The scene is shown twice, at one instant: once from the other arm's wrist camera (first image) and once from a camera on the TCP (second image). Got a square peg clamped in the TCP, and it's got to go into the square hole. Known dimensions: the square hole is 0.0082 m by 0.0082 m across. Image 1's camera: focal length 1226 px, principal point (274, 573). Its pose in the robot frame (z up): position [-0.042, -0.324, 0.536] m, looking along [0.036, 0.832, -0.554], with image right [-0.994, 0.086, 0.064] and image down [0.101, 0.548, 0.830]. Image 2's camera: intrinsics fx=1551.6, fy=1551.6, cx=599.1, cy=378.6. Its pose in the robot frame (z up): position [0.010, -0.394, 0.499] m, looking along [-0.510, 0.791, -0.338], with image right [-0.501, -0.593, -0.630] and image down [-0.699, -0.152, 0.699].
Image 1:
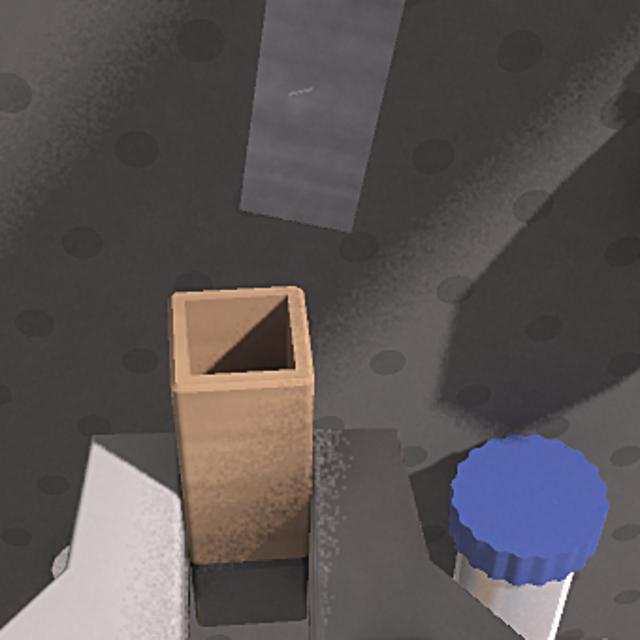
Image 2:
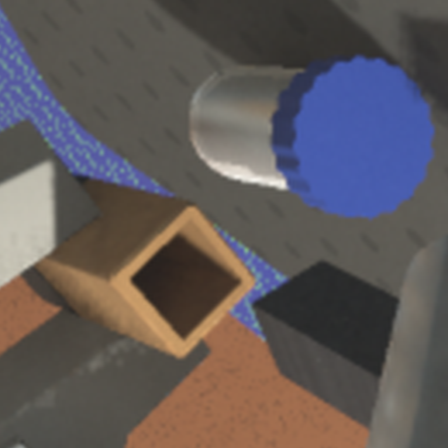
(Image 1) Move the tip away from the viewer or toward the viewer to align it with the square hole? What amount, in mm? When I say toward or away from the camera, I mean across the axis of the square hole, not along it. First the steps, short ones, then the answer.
Image 1: tip at (302, 189), square hole at (238, 334)
Image 2: tip at (298, 315), square hole at (186, 280)
Let g be the gap along the axis, d the offset away from image 1's camera, and s the offset to the right in image 1
s ≈ 4.9 mm
In image 1 it looks 10.0 mm out along the axis: 0.72 g + 0.7 d - 0.02 s = 10.0
In image 2 it looks -0.1 mm across the axis (down is positive): -0.84 d + 0.54 s = -0.1
Solving: g = 10.8 mm, d = 3.3 mm
Final answer: toward, 3.3 mm

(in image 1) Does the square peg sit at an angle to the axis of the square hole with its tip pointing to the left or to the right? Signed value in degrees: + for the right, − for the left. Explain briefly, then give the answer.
Tip at (302, 189)
10 mm back along its center line: (324, 67)
If it were straight, that would be at (304, 61)
The difference has a component of 20.3 px to the right
At about 15.5 px/mm, that's 20.3 / 15.5 = 1.3 mm
Its back end leans asin(1.3 / 10) = 7° that way, so its tip points to the left
Final answer: -7

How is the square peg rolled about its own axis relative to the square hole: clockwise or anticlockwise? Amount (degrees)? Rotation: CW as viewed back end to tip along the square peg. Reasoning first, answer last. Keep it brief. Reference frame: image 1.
Across its tip, its midline runs from (255, 179) to (350, 199)
Matched to the square hole, that would run from (254, 186) to (350, 191)
So it's rolled about 13° clockwise
Final answer: clockwise, 13 degrees

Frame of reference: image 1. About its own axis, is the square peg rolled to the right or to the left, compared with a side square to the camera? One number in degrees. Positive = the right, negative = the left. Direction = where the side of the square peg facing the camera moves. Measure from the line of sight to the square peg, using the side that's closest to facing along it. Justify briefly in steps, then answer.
Across its tip, its midline runs from (255, 179) to (350, 199)
Square to the camera, that would run from (255, 180) to (350, 198)
So it's rolled about 1° to the left
Final answer: -1

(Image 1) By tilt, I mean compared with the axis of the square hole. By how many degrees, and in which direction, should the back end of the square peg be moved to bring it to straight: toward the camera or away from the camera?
3°, away from the camera

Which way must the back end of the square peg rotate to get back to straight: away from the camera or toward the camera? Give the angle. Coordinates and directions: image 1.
Away from the camera, 3°
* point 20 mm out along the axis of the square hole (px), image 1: (229, 104)
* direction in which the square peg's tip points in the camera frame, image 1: [-0.12, 0.52, 0.84]
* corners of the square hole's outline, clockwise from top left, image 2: (127, 278), (191, 218), (243, 281), (182, 341)
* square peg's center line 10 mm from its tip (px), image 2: (358, 349)
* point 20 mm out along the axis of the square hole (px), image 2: (294, 315)
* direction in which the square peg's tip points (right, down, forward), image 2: [-0.66, -0.32, 0.68]
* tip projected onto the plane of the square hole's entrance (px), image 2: (241, 296)
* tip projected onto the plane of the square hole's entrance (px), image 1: (301, 303)
